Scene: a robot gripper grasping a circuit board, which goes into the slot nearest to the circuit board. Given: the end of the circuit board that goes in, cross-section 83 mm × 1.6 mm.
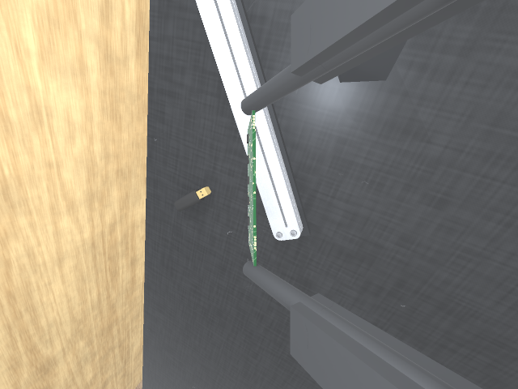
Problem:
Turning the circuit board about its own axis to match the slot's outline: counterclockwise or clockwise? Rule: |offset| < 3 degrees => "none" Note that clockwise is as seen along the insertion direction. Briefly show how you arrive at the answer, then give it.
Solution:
Across its leading end, its midline runs from [248, 134] to [249, 239]
Matched to the slot, that would run from [232, 136] to [264, 237]
So it's rolled about 17° clockwise
Answer: counterclockwise

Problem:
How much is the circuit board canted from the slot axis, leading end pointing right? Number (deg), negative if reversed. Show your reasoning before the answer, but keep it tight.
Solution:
Leading end at [248, 187]
30 mm back along its center line: [252, 189]
If it were straight, that would be at [228, 200]
The difference has a component of 21.0 px right
At about 1.48 px/mm, that's 21.0 / 1.48 = 14.2 mm
Its tail end leans asin(14.2 / 30) = 28° that way, so its leading end points left
Answer: -28

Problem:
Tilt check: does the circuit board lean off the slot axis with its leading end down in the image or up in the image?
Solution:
down

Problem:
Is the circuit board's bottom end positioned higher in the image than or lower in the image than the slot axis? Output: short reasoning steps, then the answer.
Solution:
Leading end at [248, 187], slot at [271, 179]
Gap along the axis ≈ 15.0 mm
Pushed straight in, it lands at [256, 183]
Its miss has a component of 5.1 px down in the image
Scale that way ≈ 1.21 px/mm
Offset = 5.1 / 1.21 = 4.2 mm
Answer: lower

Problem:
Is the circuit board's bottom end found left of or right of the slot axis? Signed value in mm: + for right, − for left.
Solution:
-12.9

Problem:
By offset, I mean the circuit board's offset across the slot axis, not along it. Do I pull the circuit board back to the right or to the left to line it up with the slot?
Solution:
right
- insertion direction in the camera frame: [0.38, -0.29, 0.88]
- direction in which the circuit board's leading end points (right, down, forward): [-0.12, -0.06, 0.99]
